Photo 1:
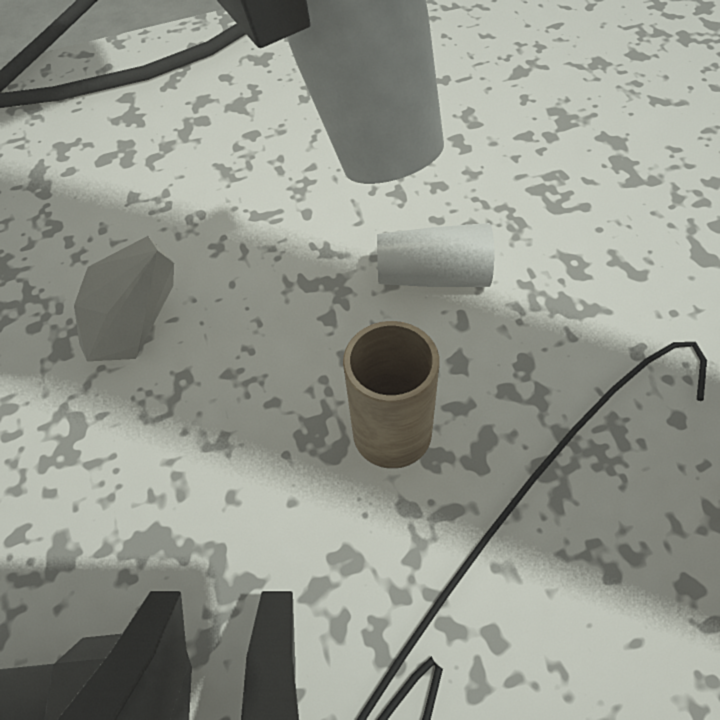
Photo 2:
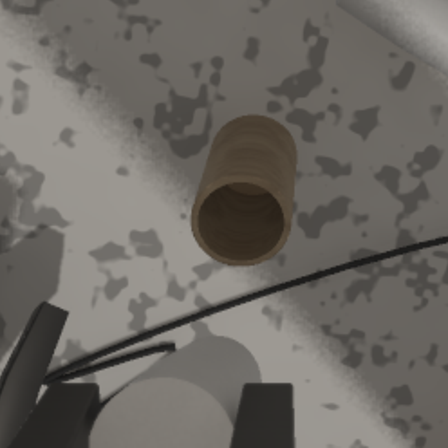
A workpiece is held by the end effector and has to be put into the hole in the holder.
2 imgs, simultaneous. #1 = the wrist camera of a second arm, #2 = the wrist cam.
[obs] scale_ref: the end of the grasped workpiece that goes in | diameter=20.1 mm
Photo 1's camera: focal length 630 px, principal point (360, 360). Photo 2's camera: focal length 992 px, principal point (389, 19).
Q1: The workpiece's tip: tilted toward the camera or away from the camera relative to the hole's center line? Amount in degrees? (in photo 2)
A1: Away, 19 degrees
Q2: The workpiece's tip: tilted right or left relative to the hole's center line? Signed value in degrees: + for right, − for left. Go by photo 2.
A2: 8
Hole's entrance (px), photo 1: (391, 359)
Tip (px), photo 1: (393, 156)
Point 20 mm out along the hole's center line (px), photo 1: (390, 311)
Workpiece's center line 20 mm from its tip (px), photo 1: (358, 28)
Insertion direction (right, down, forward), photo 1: [0.05, 0.53, 0.85]
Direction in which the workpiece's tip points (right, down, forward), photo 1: [0.29, 0.71, 0.64]
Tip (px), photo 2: (214, 384)
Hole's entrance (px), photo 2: (241, 222)
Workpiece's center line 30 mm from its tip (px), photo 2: (175, 438)
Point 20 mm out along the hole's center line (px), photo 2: (233, 263)
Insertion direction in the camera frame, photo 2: [-0.06, -0.25, 0.97]
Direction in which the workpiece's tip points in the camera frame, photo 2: [0.02, 0.10, 1.00]
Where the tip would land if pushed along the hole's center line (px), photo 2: (244, 224)
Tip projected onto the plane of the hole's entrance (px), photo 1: (394, 359)
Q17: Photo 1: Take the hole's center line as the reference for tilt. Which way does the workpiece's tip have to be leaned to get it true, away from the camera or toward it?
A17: Away
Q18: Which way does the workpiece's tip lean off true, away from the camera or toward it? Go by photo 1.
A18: Toward
